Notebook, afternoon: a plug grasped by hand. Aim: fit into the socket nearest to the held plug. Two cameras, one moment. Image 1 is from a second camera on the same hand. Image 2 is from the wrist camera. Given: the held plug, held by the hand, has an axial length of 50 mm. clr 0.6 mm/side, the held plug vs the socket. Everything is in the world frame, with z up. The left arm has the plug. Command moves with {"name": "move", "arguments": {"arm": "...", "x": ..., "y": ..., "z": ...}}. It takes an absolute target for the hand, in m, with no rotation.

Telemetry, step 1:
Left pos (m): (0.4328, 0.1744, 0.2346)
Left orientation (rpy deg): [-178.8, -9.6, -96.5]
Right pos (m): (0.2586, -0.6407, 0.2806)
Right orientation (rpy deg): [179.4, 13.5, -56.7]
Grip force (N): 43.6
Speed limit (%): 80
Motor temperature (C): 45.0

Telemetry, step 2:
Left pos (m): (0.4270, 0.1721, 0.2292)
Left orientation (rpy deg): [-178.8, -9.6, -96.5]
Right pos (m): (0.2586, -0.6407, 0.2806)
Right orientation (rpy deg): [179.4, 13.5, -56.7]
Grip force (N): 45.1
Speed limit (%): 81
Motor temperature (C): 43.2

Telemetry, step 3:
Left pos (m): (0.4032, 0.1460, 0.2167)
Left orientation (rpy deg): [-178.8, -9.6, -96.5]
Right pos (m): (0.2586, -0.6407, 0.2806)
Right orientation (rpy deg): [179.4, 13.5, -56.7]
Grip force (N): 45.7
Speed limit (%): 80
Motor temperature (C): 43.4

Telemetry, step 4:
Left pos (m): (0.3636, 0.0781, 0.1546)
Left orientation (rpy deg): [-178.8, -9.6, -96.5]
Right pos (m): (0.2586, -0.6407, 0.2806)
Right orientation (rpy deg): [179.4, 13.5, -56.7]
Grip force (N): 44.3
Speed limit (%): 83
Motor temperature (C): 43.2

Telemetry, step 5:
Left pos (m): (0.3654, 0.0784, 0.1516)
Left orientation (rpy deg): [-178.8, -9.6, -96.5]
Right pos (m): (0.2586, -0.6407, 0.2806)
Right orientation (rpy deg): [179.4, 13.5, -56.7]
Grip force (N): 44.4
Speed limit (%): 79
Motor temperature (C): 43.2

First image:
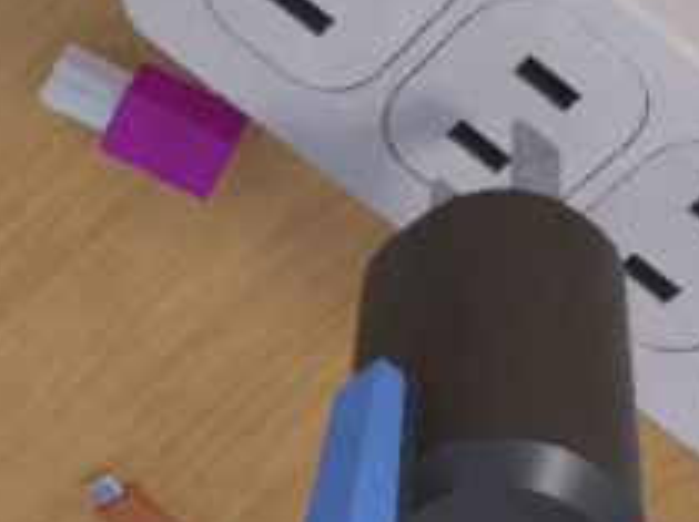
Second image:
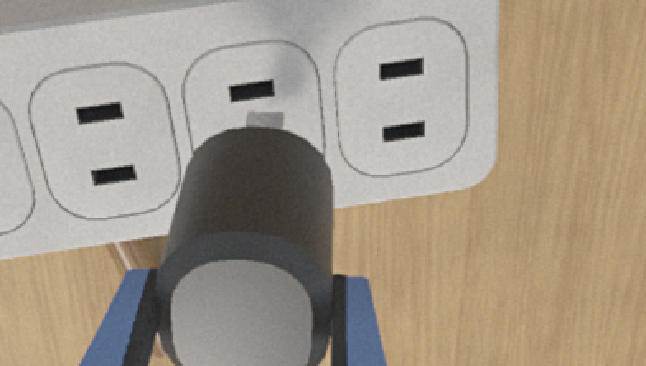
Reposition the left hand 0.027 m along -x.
{"name": "move", "arguments": {"arm": "left", "x": 0.3384, "y": 0.0784, "z": 0.1516}}
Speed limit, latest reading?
79%
